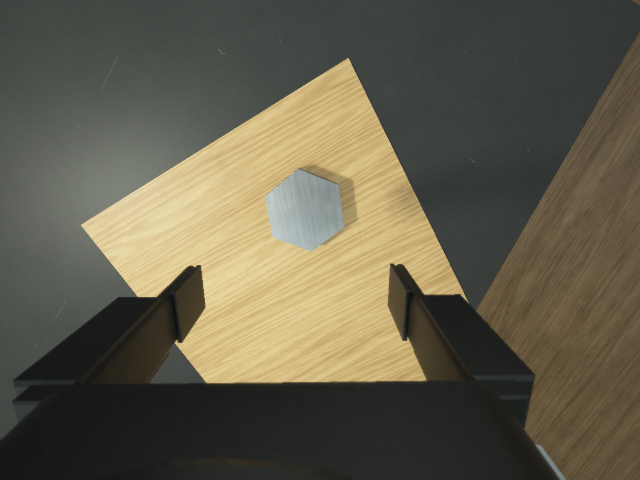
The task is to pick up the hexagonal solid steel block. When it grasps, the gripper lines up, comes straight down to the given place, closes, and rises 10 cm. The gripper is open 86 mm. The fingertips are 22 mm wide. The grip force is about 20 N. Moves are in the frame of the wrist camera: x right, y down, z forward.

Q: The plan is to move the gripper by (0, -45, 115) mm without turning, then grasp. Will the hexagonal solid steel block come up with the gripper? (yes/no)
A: yes

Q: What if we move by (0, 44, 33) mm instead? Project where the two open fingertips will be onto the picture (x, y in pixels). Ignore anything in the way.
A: (223, 356) and (376, 354)

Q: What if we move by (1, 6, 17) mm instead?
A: (217, 292) and (384, 291)
